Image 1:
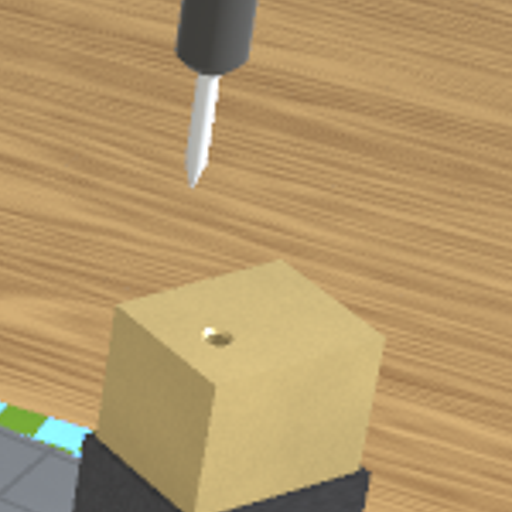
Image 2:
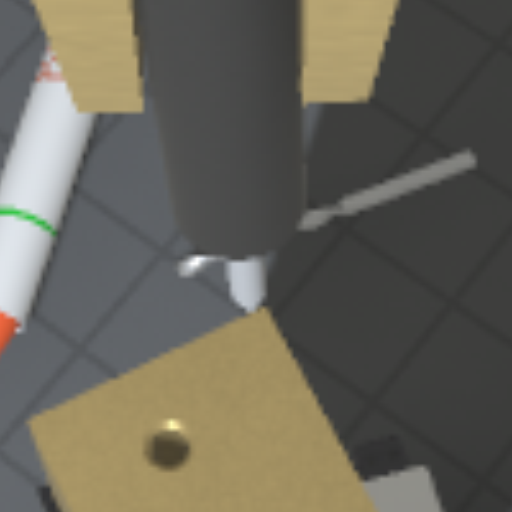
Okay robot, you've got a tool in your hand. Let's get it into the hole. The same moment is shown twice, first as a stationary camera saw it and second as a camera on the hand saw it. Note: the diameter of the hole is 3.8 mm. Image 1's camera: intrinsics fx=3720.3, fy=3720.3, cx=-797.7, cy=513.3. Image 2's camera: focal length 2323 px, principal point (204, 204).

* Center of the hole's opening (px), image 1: (217, 337)
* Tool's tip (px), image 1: (191, 188)
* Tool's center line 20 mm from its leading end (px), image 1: (208, 75)
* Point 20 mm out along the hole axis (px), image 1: (236, 227)
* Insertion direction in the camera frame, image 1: [0.01, 0.82, 0.58]
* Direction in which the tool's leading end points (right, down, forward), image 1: [0.03, 0.81, 0.59]
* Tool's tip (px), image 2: (250, 309)
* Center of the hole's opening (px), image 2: (168, 445)
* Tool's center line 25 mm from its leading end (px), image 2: (238, 192)
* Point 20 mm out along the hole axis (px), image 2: (156, 376)
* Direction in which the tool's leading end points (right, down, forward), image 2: [0.06, 0.42, 0.91]
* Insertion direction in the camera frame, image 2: [0.04, 0.40, 0.91]
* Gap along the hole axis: 22.0 mm
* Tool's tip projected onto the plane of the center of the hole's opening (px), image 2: (256, 390)
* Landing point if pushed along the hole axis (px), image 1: (172, 308)
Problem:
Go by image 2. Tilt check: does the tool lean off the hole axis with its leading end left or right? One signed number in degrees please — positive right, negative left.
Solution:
+1
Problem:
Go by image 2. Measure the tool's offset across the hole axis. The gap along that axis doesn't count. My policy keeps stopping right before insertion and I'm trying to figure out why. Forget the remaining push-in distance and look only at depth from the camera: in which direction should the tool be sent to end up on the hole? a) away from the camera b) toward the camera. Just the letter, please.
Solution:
b
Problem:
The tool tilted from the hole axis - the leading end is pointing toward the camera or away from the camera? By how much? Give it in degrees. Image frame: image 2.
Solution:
1° toward
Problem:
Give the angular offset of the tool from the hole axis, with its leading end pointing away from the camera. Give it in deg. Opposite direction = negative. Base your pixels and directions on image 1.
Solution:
+1
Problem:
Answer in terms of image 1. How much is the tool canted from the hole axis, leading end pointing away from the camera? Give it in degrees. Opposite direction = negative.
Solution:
+1
